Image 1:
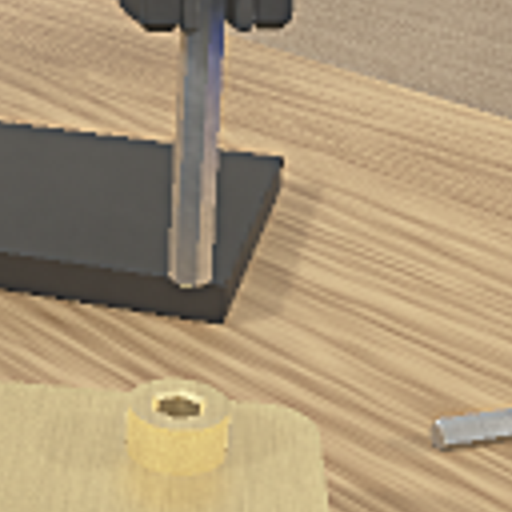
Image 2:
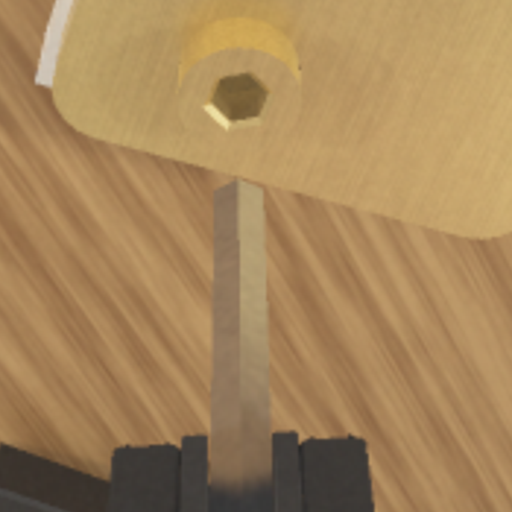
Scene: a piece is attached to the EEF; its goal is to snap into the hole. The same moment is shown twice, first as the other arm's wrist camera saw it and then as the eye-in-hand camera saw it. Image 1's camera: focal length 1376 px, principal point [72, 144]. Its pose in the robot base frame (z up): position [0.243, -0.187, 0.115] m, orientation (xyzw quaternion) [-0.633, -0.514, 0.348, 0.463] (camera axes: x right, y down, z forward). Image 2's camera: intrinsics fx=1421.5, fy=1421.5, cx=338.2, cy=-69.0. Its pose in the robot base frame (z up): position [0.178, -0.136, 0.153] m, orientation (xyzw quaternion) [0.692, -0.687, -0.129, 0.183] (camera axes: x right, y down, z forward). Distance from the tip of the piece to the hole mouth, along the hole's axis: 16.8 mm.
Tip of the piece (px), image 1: [189, 280]
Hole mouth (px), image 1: [178, 403]
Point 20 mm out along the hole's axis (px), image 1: [189, 255]
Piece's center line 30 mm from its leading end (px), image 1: [201, 33]
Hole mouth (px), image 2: [239, 101]
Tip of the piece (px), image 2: [238, 198]
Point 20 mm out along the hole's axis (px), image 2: [241, 221]
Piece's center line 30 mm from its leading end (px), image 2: [241, 467]
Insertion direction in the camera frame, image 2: [-0.07, -0.43, 0.90]
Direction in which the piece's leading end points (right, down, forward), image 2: [-0.07, -0.49, 0.87]
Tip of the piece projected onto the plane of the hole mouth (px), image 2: [237, 99]
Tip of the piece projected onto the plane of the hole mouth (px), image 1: [181, 404]

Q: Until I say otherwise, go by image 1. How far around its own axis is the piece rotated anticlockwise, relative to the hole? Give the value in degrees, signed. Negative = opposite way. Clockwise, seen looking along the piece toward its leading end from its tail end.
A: +20

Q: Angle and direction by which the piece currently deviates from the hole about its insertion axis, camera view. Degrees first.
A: 20° counterclockwise

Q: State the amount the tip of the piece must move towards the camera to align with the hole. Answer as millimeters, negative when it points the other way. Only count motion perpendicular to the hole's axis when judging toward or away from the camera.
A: -0.1

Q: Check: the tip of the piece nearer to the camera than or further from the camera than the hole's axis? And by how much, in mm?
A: Nearer, 0.1 mm

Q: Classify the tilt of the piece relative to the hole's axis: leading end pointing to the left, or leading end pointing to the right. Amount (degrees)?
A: Right, 1 deg

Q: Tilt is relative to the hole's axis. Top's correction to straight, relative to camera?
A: 4° toward the camera.

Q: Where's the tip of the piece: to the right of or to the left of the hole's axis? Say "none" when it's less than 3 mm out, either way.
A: none

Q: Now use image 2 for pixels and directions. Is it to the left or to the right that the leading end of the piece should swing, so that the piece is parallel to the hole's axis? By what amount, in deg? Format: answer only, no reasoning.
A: 0 deg

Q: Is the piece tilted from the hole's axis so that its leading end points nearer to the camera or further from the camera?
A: Nearer
